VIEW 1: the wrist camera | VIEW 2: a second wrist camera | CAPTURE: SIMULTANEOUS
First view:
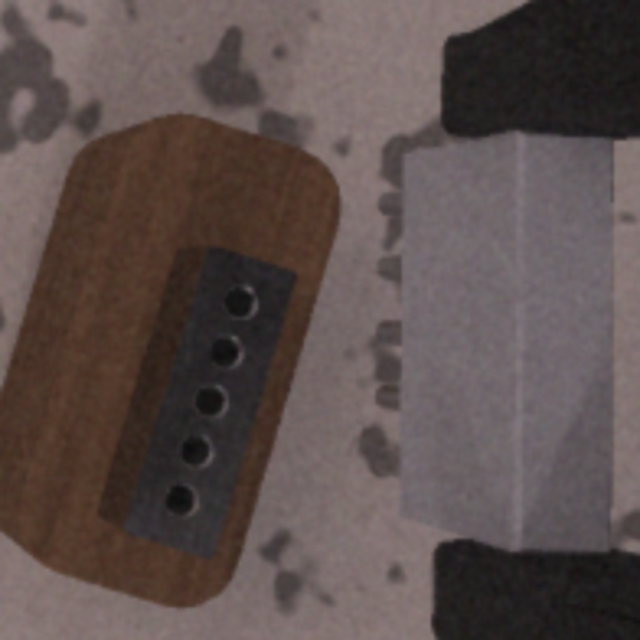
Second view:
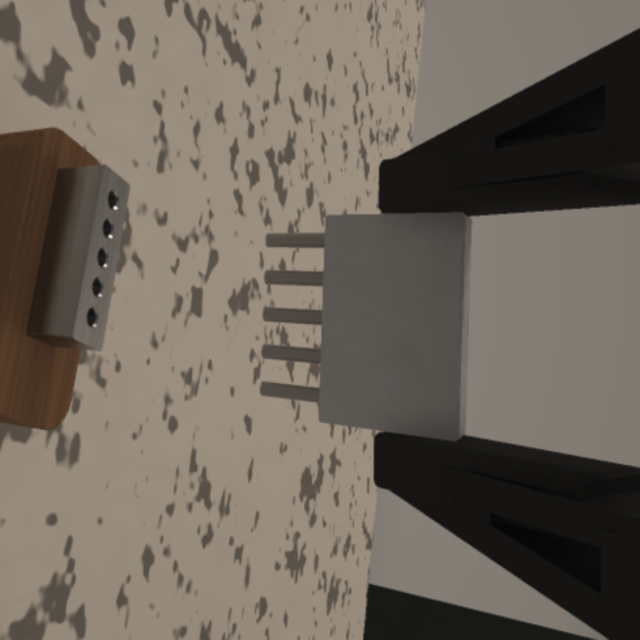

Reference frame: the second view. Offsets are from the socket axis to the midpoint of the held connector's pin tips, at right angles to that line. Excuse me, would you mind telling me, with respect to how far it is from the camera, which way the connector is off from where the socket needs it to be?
Too near the camera
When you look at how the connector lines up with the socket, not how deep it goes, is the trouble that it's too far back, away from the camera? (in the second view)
No
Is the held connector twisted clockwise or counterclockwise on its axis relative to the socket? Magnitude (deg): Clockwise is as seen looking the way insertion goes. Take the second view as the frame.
Counterclockwise, 15.4°
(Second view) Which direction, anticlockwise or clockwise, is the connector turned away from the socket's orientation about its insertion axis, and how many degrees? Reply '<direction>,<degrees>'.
anticlockwise,15.4
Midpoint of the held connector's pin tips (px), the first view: [388, 332]
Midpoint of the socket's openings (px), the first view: [211, 401]
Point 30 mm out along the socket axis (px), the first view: [352, 435]
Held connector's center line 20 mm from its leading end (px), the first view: [534, 340]
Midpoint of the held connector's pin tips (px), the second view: [265, 314]
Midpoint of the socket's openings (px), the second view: [103, 257]
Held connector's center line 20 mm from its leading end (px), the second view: [431, 324]
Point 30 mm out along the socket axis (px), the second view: [289, 257]
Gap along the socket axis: 28.0 mm
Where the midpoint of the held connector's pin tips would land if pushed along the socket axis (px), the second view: [90, 306]
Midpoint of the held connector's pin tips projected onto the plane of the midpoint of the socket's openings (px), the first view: [248, 321]
